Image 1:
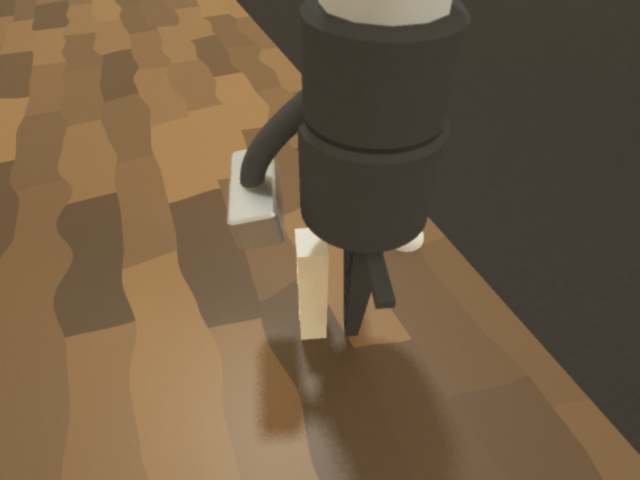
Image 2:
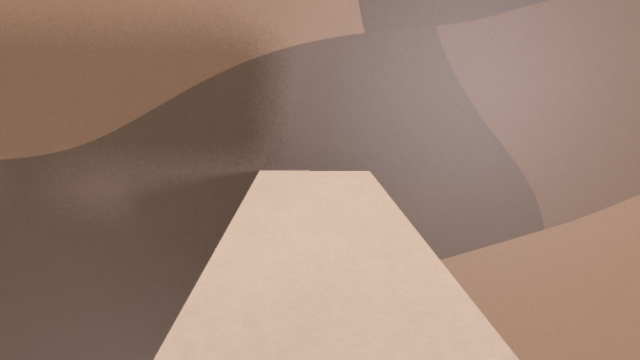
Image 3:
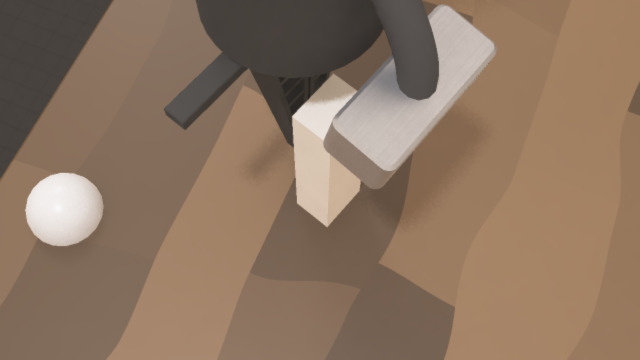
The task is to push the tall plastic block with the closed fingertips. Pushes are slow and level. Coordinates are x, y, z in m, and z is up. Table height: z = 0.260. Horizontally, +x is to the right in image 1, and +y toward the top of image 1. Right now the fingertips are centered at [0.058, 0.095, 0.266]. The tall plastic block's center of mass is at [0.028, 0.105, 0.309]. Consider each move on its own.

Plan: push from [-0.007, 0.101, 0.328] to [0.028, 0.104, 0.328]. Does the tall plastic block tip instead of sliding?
Yes

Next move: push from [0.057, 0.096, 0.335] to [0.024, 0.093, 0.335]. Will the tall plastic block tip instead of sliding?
Yes.

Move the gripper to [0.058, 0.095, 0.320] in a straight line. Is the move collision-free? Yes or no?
Yes

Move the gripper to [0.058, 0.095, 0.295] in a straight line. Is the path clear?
Yes.
